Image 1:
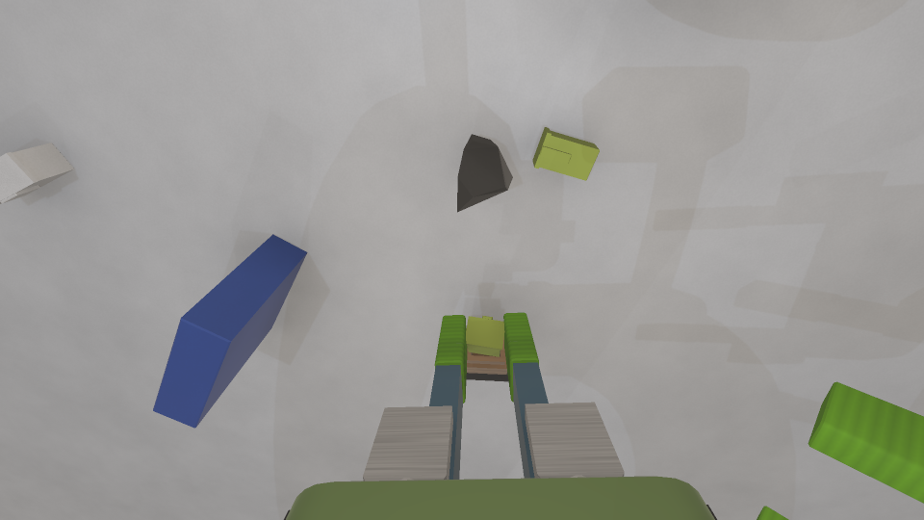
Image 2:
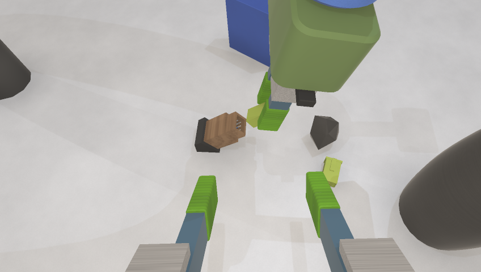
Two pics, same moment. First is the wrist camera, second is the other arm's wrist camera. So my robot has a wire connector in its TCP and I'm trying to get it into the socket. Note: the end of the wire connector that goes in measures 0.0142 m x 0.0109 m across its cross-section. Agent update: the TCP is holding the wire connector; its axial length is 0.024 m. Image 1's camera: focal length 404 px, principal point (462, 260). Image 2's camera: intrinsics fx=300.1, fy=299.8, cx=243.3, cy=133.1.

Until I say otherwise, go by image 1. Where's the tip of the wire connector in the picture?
(485, 342)
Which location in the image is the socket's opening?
(486, 344)
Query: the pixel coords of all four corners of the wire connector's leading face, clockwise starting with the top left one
(472, 329), (502, 333), (499, 357), (468, 352)
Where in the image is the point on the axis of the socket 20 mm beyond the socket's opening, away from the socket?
(485, 336)
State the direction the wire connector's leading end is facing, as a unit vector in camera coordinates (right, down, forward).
[0.06, 0.37, 0.93]
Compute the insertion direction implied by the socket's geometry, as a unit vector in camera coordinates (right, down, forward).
[0.06, 0.37, 0.93]
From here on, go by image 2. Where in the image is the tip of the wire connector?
(250, 118)
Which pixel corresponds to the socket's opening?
(240, 123)
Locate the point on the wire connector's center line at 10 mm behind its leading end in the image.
(259, 115)
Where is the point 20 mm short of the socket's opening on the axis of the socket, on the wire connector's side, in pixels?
(257, 117)
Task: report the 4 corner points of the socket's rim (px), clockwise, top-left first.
(237, 114), (244, 119), (243, 132), (236, 127)
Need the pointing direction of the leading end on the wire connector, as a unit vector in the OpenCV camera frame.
[-0.76, 0.28, 0.58]
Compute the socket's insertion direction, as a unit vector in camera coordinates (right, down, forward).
[-0.76, 0.28, 0.58]
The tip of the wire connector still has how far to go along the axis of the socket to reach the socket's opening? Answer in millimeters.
13 mm
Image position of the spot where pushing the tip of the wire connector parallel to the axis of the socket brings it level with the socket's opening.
(239, 123)
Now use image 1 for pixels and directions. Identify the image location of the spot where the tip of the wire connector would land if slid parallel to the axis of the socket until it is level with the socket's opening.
(485, 347)
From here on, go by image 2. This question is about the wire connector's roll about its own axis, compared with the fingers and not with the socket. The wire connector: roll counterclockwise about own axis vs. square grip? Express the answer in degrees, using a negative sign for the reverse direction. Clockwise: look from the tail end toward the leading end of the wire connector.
-11
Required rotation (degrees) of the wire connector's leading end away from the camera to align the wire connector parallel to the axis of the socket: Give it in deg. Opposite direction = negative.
0
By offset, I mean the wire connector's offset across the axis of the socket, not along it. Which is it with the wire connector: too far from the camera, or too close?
Too close to the camera, 1 mm.
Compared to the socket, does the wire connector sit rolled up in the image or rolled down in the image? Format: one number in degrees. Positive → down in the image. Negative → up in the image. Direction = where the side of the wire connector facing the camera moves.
-7
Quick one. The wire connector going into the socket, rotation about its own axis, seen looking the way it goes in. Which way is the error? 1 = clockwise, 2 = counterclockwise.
1
